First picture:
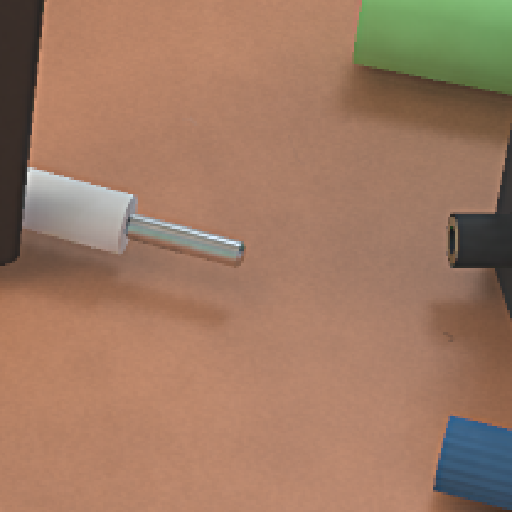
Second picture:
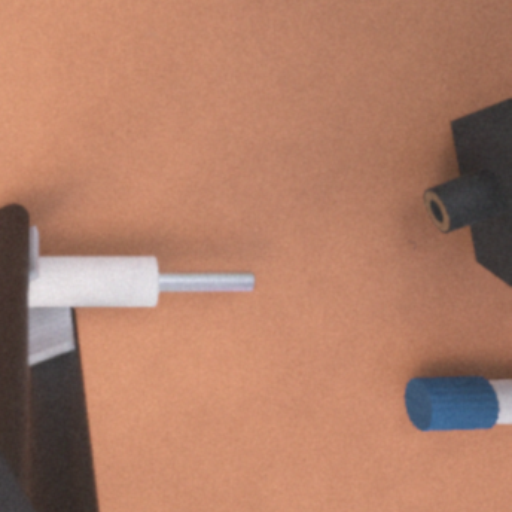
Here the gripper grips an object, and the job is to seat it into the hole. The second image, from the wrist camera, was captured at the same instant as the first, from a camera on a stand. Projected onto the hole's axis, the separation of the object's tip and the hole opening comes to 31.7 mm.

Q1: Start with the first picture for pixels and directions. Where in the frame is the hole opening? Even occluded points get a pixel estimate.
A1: [452, 240]

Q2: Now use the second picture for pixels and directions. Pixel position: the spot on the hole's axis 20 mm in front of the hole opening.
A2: [319, 254]

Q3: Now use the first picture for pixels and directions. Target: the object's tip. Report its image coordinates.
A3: [243, 255]

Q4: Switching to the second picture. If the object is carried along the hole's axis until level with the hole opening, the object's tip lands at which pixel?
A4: [432, 214]

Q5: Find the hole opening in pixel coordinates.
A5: [436, 211]

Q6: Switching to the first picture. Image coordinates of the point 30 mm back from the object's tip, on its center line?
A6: [51, 204]

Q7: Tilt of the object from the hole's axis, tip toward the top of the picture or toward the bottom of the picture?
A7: down

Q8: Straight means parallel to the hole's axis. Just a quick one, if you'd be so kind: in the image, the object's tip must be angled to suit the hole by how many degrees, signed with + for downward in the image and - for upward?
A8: -14.1°

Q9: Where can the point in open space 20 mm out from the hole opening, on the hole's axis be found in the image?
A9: [320, 238]

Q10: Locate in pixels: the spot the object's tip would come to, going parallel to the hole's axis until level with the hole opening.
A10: [452, 258]

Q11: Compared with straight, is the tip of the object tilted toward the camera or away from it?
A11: The tip is tilted 19.1° toward the camera.

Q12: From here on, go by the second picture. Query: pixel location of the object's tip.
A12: [253, 280]

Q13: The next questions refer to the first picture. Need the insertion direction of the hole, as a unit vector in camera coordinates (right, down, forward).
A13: [0.99, 0.03, 0.15]

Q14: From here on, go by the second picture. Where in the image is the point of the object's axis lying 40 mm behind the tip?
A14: [32, 281]
